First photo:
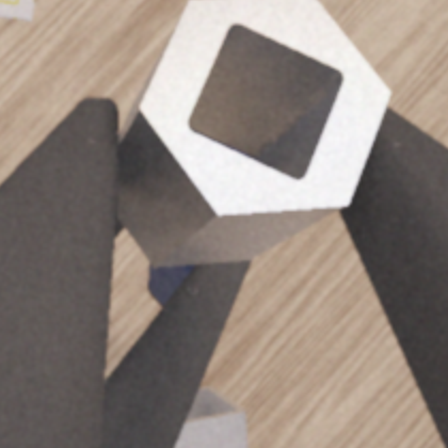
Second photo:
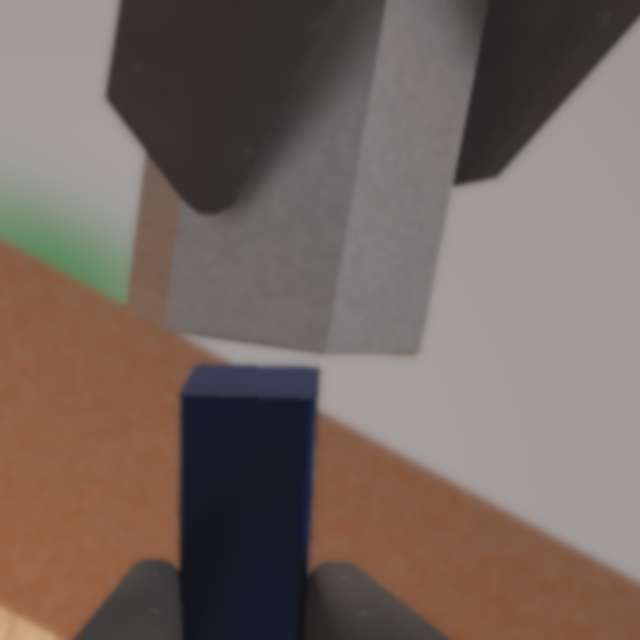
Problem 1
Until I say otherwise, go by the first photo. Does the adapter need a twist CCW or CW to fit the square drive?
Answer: It needs a 24° twist CW.

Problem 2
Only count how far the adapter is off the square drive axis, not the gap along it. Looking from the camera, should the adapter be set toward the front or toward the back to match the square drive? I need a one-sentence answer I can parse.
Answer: It should be set toward the back.

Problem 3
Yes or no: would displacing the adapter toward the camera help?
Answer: No

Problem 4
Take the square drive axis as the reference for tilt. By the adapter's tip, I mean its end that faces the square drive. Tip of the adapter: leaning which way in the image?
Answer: Left

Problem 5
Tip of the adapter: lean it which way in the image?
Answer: Right

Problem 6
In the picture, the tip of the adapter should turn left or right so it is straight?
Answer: right

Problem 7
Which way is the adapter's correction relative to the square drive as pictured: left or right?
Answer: Right

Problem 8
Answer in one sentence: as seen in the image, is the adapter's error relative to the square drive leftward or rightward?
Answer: Its error is leftward.
